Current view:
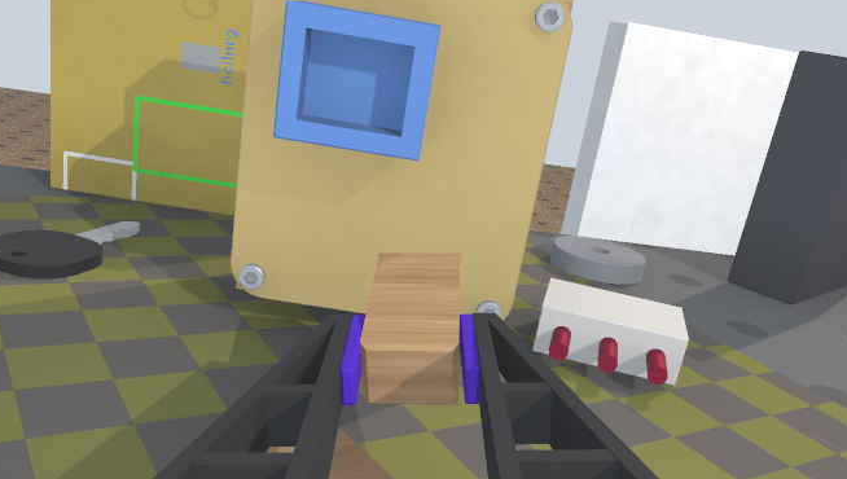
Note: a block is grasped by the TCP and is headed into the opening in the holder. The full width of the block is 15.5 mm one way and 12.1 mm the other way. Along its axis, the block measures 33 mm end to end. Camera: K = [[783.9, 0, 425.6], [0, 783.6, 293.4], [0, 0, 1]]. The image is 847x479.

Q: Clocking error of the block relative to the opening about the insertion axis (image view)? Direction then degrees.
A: CCW 10 deg
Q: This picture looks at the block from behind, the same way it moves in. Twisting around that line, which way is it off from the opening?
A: Counterclockwise.
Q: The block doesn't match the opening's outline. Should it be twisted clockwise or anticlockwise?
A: clockwise
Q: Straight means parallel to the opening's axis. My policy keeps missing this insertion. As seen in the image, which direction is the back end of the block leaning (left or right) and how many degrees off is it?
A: Left, 2 degrees
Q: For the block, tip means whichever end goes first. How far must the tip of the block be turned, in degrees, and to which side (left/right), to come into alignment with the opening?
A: 2 degrees, left
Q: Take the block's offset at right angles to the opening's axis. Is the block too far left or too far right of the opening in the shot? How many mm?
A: Right, 12.7 mm
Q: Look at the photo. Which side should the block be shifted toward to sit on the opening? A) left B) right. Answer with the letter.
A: A
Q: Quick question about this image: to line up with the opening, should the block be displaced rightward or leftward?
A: It should be displaced leftward.
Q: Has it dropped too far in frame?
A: Yes
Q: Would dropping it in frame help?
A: No
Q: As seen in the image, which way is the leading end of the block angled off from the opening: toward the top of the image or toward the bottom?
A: top
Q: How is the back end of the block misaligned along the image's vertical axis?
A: Tilted down
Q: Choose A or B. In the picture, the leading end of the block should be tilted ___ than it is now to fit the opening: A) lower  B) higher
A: A
